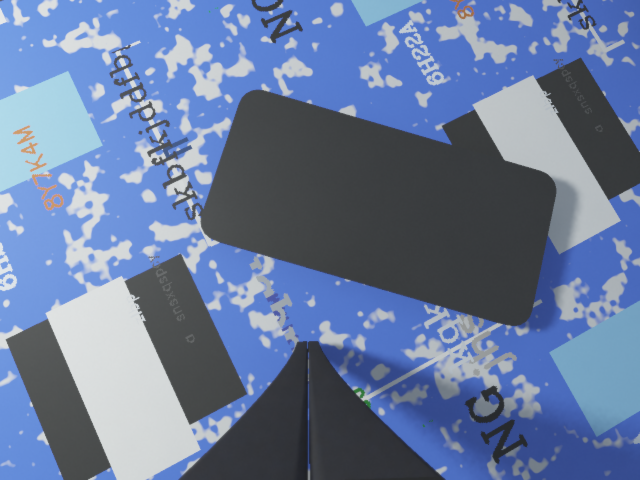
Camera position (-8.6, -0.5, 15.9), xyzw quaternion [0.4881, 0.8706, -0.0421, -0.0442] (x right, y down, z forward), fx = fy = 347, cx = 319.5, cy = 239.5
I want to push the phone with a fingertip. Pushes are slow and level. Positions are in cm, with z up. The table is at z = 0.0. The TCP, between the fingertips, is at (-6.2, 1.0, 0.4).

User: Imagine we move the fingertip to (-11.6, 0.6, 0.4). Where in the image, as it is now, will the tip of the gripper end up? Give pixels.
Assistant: (362, 235)

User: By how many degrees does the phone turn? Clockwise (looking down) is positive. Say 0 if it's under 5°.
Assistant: 0
